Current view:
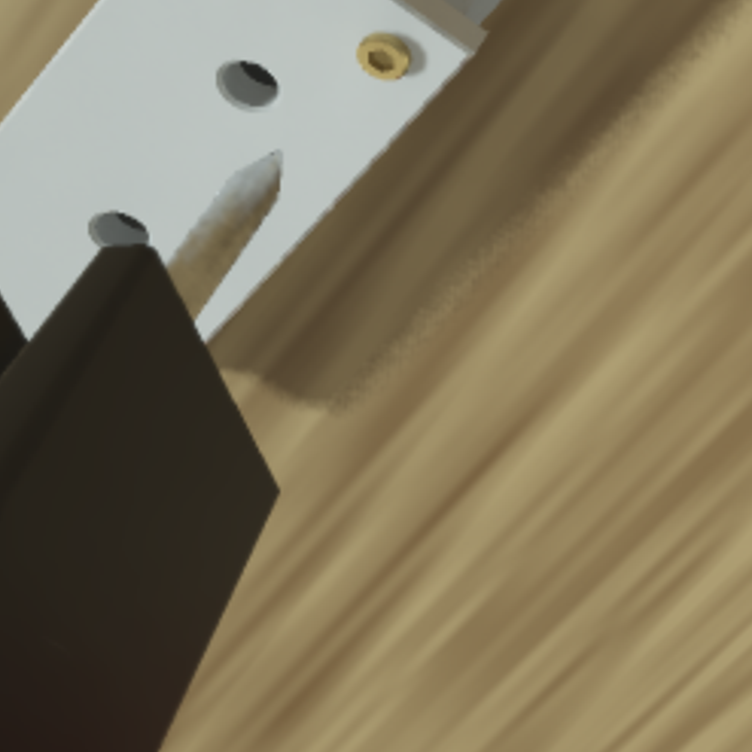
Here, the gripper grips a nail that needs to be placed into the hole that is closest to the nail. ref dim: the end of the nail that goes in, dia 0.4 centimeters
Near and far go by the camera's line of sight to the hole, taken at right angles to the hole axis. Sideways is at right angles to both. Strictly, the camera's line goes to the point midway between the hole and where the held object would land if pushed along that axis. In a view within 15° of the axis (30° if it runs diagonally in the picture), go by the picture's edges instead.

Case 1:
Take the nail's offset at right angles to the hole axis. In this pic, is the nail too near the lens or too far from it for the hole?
Too near

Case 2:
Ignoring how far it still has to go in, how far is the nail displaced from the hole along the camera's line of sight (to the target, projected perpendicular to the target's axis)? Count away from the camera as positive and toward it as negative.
-5.0 mm

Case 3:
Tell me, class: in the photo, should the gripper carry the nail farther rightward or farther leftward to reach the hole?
It should carry it farther leftward.

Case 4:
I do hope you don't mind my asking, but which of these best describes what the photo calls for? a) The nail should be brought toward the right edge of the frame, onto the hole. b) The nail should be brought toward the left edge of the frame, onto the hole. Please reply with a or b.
b

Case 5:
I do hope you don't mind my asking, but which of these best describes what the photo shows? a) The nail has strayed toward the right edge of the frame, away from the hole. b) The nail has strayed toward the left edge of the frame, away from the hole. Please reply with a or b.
a
